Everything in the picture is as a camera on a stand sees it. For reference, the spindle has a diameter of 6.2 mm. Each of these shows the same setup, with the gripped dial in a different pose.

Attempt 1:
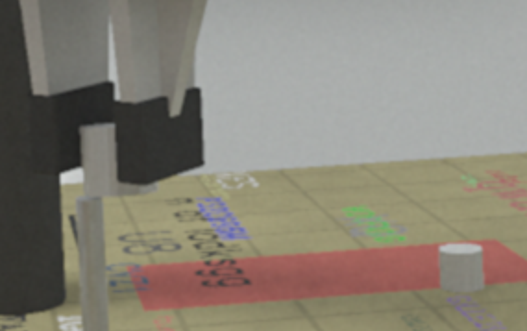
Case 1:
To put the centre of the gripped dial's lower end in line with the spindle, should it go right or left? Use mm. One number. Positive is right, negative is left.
-7.3
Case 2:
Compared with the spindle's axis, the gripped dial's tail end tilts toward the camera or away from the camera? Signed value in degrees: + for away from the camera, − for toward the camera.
+5.6
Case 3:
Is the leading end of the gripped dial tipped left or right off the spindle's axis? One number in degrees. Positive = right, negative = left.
0.0
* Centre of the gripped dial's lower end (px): [120, 193]
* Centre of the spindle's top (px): [89, 197]
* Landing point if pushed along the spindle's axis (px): [121, 197]

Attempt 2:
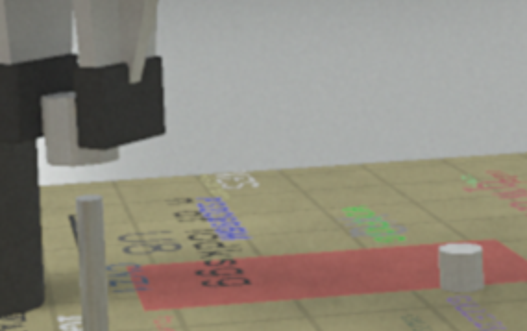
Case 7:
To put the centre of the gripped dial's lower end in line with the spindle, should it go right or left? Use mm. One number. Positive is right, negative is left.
+1.0
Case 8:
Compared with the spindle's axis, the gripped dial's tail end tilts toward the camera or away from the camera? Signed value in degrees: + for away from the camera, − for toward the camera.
+2.9
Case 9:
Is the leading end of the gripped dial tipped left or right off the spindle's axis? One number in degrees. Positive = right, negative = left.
+1.2
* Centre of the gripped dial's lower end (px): [82, 161]
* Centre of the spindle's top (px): [89, 197]
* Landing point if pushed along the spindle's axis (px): [84, 197]

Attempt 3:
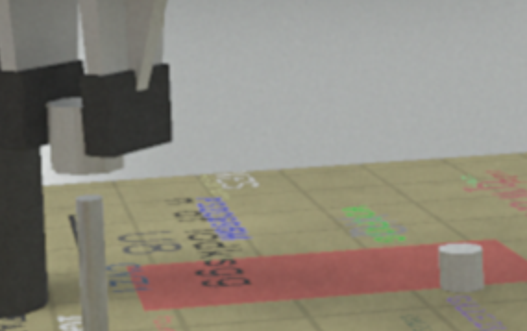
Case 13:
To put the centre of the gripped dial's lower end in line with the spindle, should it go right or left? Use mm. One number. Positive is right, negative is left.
0.0
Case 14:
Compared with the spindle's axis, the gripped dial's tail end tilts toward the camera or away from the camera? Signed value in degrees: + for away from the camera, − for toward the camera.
0.0
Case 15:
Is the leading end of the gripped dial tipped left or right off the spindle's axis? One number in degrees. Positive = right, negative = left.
0.0
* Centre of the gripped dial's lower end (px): [87, 169]
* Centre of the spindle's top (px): [89, 197]
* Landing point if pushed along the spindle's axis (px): [89, 197]

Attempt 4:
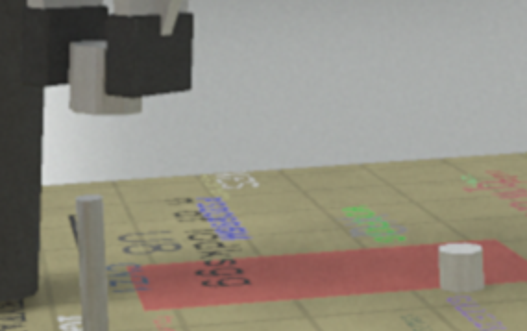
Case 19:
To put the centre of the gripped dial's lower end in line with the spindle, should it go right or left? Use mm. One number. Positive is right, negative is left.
-4.6
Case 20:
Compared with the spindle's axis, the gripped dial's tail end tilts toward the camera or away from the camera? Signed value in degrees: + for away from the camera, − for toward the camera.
+0.5
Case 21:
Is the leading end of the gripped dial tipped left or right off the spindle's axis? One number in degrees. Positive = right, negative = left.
-4.5
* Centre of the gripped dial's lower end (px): [105, 111]
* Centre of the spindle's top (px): [89, 197]
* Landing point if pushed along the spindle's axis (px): [109, 192]

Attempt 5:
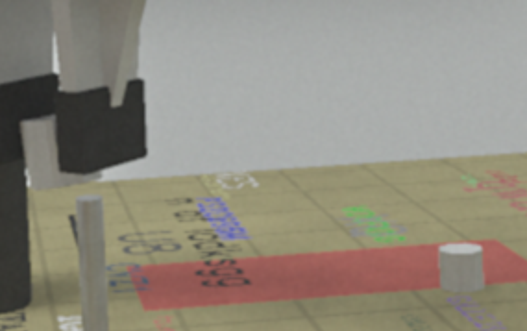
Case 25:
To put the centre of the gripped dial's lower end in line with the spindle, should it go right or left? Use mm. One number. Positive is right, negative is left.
+4.9
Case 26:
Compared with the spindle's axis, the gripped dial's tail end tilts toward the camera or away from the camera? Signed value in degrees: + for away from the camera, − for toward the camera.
+5.3
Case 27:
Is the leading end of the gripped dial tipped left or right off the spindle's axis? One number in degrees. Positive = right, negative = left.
+5.9
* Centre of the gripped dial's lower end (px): [66, 183]
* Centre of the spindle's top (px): [89, 197]
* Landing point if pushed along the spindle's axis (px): [67, 198]

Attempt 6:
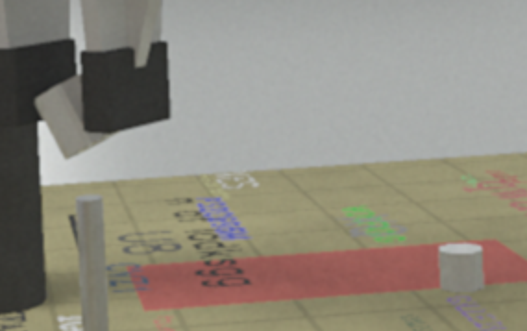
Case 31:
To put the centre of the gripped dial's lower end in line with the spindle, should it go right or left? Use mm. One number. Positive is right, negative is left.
-2.5
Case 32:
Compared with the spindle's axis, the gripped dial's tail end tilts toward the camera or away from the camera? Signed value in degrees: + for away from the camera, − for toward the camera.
+12.0
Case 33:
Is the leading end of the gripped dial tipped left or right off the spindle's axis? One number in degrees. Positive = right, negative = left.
+25.1
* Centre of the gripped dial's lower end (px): [97, 143]
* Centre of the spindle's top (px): [89, 197]
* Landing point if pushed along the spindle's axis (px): [100, 194]

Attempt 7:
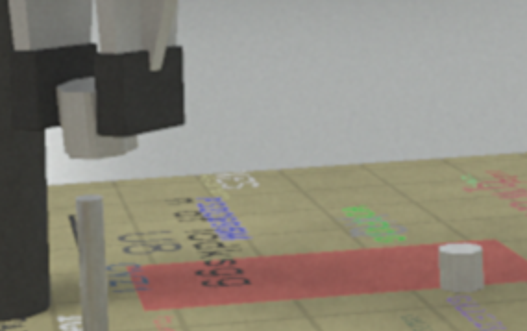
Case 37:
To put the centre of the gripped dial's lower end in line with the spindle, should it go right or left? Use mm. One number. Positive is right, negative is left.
-3.3
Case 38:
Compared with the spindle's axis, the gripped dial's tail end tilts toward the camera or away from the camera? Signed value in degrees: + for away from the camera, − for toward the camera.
-4.3
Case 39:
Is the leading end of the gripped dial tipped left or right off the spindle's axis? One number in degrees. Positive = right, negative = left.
+3.5
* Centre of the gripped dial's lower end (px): [101, 150]
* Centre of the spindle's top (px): [89, 197]
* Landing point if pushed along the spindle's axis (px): [103, 199]

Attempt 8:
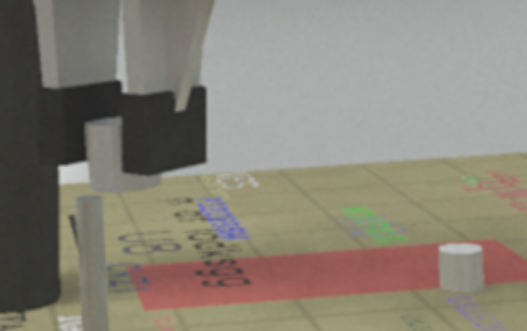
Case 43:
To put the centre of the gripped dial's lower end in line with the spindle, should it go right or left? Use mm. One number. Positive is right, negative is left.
-8.6
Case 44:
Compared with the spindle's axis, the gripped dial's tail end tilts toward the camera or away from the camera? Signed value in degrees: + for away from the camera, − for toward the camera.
+2.0
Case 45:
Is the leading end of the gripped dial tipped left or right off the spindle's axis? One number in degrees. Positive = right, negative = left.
+1.9
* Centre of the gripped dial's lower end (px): [126, 186]
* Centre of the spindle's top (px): [89, 197]
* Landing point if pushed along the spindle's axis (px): [126, 189]
